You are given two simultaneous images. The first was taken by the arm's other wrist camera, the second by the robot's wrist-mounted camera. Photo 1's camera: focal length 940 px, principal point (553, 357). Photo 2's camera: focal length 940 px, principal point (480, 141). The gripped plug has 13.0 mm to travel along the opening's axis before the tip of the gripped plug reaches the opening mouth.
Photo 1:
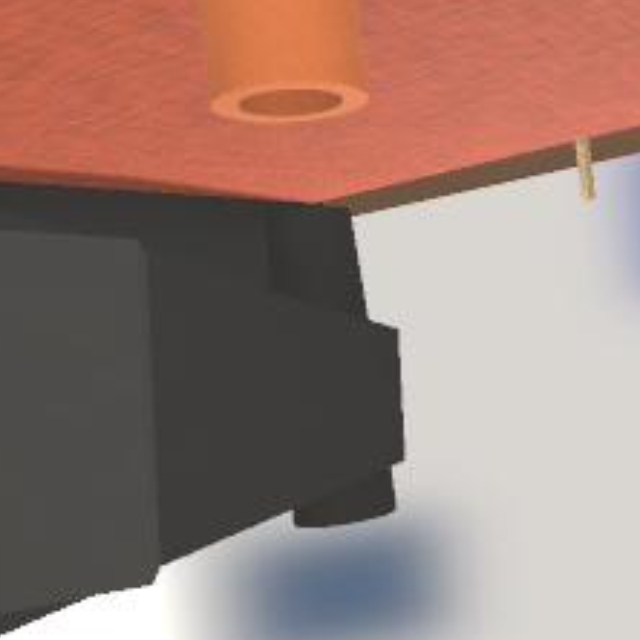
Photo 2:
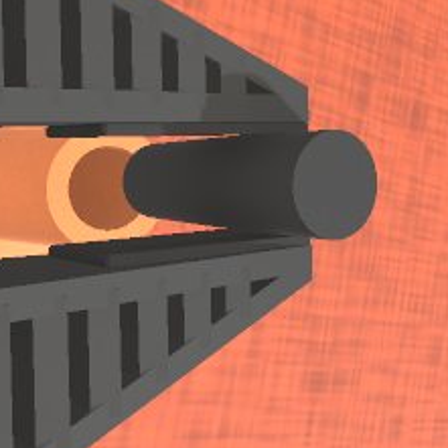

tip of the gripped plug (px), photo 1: (307, 213)
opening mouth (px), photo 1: (291, 103)
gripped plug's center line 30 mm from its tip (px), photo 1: (340, 473)
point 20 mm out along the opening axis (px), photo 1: (313, 276)
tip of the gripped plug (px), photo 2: (157, 180)
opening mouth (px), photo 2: (109, 188)
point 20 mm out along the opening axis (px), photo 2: (191, 190)
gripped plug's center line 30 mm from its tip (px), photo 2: (306, 184)
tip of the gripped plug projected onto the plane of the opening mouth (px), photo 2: (106, 179)
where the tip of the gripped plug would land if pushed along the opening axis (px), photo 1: (292, 100)
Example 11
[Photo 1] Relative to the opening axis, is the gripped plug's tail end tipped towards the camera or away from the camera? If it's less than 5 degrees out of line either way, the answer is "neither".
neither
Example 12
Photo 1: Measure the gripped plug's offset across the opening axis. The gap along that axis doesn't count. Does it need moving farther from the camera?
Yes.
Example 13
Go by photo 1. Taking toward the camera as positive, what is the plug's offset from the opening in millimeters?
1.2 mm
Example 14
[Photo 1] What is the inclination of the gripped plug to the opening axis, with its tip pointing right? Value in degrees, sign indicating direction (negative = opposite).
0
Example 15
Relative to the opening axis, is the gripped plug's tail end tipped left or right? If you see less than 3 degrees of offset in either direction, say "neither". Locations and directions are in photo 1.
neither
